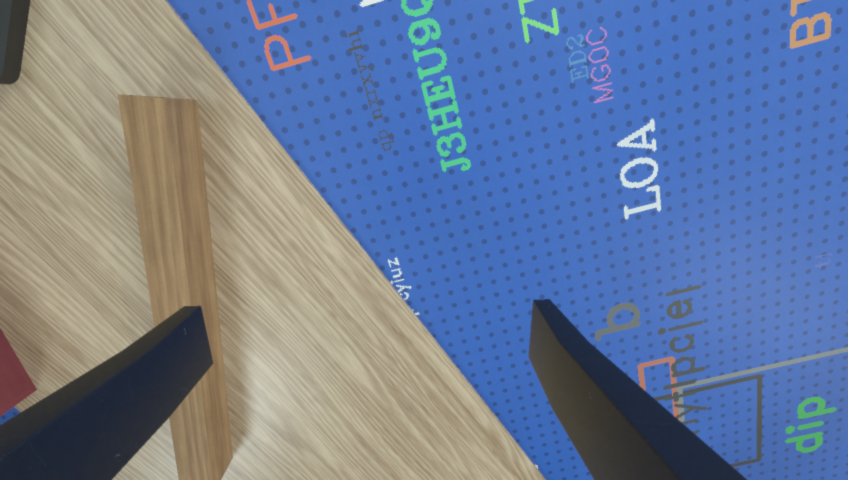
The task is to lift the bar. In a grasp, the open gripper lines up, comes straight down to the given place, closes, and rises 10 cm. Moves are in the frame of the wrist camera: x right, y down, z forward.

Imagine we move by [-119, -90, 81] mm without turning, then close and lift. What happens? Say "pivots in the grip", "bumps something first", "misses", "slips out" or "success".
success
